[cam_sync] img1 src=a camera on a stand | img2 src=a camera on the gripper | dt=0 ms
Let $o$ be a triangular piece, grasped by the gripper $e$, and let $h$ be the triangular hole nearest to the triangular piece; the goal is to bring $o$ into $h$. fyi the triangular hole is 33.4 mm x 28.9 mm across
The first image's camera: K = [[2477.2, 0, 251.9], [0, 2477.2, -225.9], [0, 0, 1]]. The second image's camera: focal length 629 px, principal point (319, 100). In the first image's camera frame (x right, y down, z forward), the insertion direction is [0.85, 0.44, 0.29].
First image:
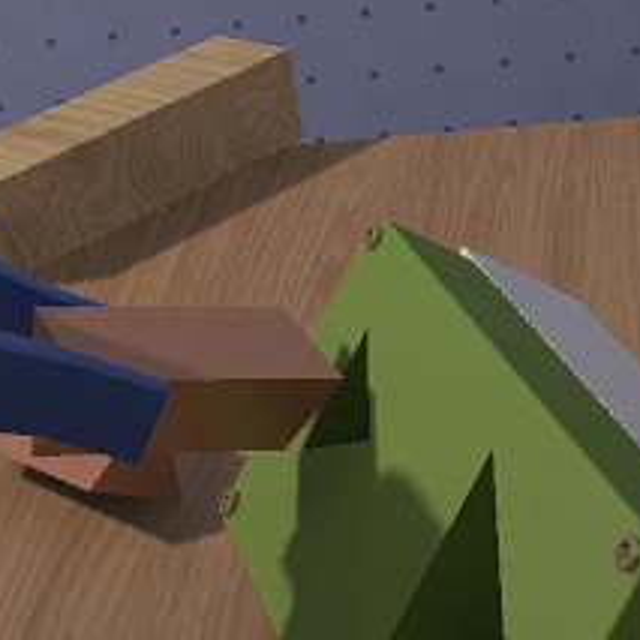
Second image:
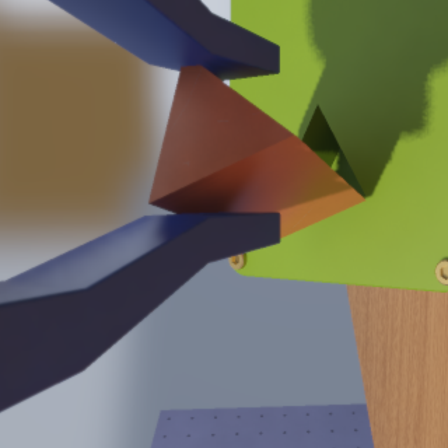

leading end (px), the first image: (303, 378)
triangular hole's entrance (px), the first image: (345, 405)
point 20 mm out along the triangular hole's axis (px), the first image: (272, 373)
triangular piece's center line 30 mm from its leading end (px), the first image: (188, 379)
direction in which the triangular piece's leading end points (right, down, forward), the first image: [0.89, 0.10, 0.45]
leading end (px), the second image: (303, 193)
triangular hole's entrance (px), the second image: (318, 165)
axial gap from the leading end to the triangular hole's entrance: 0.88 cm
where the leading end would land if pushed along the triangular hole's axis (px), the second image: (320, 193)
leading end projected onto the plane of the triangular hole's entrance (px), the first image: (334, 392)

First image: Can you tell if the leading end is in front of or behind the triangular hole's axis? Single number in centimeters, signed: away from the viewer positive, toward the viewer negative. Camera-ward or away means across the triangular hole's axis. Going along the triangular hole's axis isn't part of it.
+0.86

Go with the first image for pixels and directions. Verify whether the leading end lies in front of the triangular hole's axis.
no

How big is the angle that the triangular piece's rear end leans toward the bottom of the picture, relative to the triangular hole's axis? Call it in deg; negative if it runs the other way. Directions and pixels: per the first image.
+21

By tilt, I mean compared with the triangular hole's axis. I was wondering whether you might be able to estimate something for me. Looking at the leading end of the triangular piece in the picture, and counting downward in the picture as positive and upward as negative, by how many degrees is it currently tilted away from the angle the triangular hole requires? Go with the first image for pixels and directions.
-21°

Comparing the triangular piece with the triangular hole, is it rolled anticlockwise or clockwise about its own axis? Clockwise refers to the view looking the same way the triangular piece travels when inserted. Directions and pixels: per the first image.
anticlockwise

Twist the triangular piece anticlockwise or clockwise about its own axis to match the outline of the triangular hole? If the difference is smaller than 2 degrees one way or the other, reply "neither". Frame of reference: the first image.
clockwise

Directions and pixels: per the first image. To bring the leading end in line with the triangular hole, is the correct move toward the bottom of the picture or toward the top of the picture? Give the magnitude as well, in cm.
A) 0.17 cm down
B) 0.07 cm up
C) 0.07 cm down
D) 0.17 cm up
A

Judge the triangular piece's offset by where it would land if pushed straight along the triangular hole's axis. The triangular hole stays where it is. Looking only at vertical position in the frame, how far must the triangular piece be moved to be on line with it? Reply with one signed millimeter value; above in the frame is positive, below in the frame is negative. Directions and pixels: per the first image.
-1.7 mm

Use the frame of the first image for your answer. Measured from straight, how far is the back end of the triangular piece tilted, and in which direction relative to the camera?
8°, toward the camera

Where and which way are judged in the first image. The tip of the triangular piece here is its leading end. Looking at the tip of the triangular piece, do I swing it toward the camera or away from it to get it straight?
Toward
